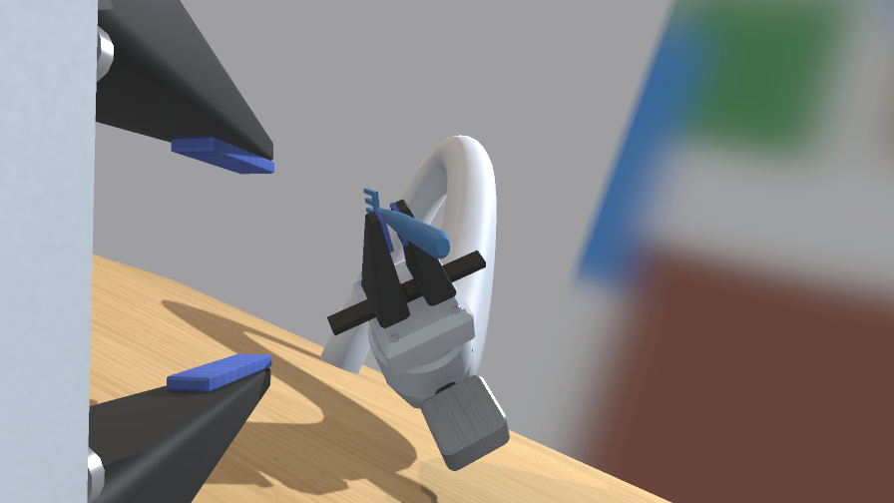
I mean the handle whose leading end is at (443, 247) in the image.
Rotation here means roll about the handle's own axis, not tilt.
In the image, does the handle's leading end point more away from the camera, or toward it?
toward

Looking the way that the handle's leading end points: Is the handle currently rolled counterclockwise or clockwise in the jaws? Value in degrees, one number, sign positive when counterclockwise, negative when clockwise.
15.0
